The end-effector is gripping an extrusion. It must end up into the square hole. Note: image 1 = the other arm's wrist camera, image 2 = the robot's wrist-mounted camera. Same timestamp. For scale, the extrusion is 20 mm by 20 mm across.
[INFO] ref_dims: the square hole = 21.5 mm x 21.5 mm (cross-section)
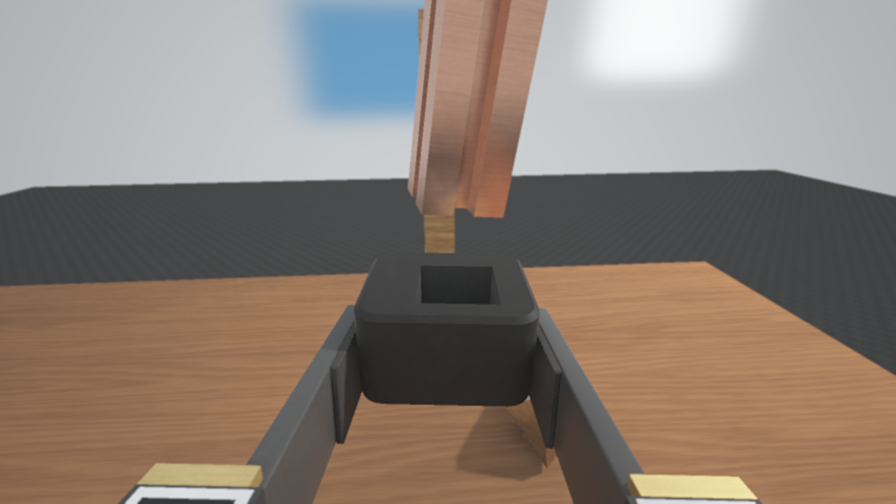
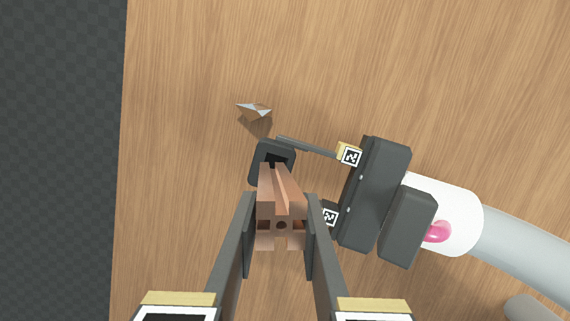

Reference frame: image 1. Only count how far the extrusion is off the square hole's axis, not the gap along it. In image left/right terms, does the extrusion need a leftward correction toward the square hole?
No

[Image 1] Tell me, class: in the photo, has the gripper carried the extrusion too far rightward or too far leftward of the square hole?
It has carried it too far leftward.

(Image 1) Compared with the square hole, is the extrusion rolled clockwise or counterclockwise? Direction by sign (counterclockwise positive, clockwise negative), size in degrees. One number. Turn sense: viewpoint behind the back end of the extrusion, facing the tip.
15

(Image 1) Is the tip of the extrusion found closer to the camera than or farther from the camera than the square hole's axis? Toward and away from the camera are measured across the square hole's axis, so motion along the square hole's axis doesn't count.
Farther

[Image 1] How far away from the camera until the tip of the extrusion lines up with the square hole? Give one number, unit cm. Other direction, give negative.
-0.20

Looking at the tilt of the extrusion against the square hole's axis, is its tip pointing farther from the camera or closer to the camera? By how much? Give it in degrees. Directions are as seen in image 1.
1° farther

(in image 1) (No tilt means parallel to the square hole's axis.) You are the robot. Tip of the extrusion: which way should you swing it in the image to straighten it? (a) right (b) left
a

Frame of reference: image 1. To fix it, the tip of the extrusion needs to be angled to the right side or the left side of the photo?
It needs to be angled to the right side.
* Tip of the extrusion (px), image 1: (452,202)
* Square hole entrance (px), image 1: (457,283)
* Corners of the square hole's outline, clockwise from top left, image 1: (420,265), (492,266), (501,304), (414,303)
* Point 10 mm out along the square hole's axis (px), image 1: (458,249)
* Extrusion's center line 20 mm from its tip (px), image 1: (464,120)
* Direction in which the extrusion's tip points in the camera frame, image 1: [-0.13, 0.90, 0.42]
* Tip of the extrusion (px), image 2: (271,173)
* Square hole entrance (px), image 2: (274,165)
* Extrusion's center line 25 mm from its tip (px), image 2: (272,179)
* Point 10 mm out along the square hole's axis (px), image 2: (274,168)
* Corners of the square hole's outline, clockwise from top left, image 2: (266,152), (288,158), (282,179), (260,173)
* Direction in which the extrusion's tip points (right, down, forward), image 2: [-0.07, -0.12, 0.99]
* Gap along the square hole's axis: 2.24 cm
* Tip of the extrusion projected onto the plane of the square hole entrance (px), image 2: (272,166)
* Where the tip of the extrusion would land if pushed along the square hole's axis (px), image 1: (450,279)
